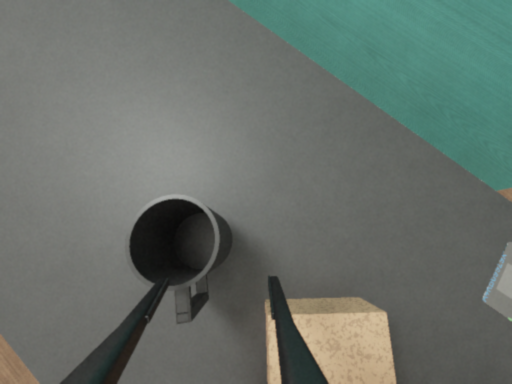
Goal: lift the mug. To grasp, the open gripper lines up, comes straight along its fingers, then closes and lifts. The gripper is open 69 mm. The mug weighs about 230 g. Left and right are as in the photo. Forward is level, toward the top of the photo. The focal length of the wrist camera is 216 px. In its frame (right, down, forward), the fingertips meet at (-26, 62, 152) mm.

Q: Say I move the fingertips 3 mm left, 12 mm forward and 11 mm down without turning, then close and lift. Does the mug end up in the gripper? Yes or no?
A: No

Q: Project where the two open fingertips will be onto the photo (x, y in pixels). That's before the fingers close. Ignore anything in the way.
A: (172, 262) and (263, 259)

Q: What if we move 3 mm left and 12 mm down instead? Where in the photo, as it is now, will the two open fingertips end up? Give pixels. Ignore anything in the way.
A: (171, 277) and (262, 275)

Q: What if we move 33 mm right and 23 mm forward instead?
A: (218, 246) and (313, 244)
